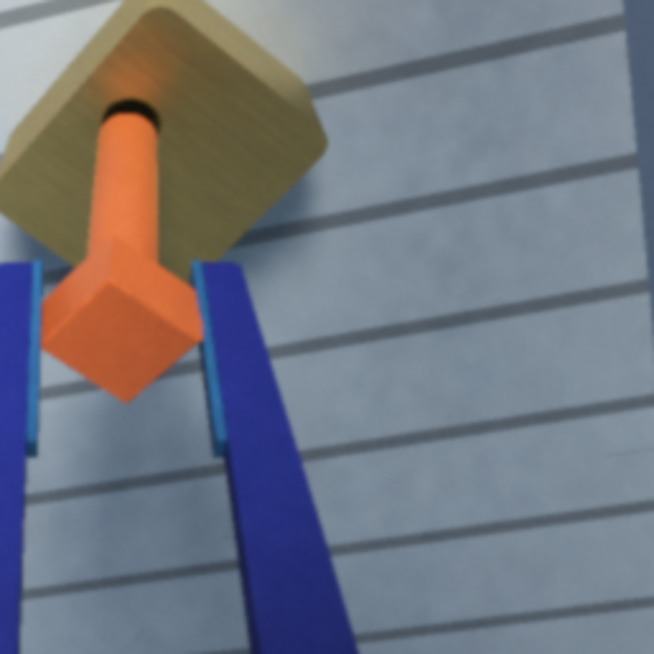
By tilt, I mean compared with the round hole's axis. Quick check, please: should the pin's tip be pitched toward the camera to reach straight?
No
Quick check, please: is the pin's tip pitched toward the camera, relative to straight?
Yes
